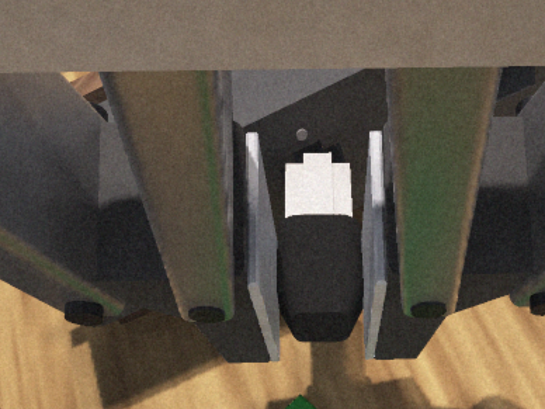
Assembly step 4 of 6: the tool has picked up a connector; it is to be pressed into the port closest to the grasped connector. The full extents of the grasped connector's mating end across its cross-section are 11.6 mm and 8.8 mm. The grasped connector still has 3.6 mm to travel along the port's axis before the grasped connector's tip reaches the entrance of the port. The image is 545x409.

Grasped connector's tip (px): (318, 177)
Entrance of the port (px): (314, 171)
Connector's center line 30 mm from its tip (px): (320, 307)
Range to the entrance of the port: 14.0 cm
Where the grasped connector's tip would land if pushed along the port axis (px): (312, 165)
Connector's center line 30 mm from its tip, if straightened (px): (375, 292)

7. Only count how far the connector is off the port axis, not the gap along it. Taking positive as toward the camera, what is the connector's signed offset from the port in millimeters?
+1.6 mm

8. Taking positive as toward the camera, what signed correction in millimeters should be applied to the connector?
-1.6 mm

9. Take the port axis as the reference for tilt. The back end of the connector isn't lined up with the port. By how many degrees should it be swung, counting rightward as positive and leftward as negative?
+18°

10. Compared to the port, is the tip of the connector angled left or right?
Right.

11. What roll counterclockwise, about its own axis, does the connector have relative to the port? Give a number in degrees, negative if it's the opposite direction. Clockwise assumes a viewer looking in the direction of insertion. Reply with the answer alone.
-14

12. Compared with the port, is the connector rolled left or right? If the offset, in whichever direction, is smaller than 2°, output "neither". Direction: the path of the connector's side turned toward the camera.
Right
